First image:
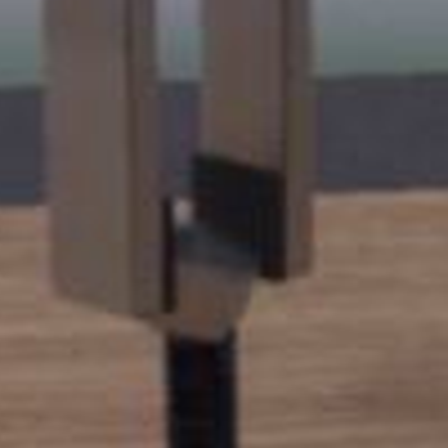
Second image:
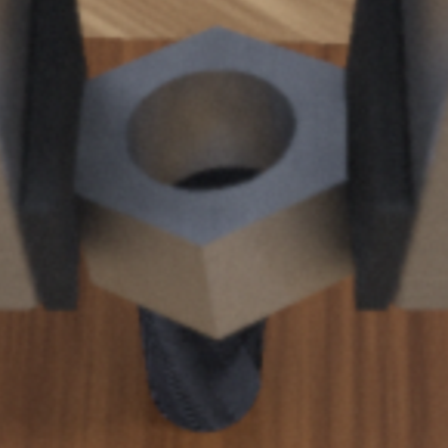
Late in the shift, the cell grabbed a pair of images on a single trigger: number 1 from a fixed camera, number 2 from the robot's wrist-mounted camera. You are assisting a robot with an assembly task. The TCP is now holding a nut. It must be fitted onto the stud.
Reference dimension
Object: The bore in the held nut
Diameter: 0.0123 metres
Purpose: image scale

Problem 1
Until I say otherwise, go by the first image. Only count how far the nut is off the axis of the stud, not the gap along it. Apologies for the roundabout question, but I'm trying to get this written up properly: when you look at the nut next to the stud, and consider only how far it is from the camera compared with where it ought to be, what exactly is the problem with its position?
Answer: It's too far from the camera

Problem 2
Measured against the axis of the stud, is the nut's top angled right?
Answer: yes

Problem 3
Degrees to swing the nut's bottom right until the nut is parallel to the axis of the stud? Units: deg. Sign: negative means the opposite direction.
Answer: 16.3

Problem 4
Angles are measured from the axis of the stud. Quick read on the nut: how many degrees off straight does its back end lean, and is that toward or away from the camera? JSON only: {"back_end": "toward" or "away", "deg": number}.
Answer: {"back_end": "toward", "deg": 10.0}
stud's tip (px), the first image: (199, 329)
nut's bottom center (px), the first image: (174, 305)
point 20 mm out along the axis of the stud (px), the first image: (197, 204)
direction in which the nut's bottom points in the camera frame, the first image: [-0.31, 0.87, 0.38]
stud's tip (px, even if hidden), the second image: (200, 200)
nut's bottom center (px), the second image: (224, 224)
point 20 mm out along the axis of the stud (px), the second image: (197, 74)
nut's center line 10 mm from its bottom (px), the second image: (210, 129)
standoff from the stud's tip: 3.4 mm
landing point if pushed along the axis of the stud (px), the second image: (224, 243)
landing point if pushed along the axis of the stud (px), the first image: (175, 327)

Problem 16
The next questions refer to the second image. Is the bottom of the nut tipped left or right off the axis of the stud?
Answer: right

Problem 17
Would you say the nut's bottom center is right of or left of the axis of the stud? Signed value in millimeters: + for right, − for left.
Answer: 1.9
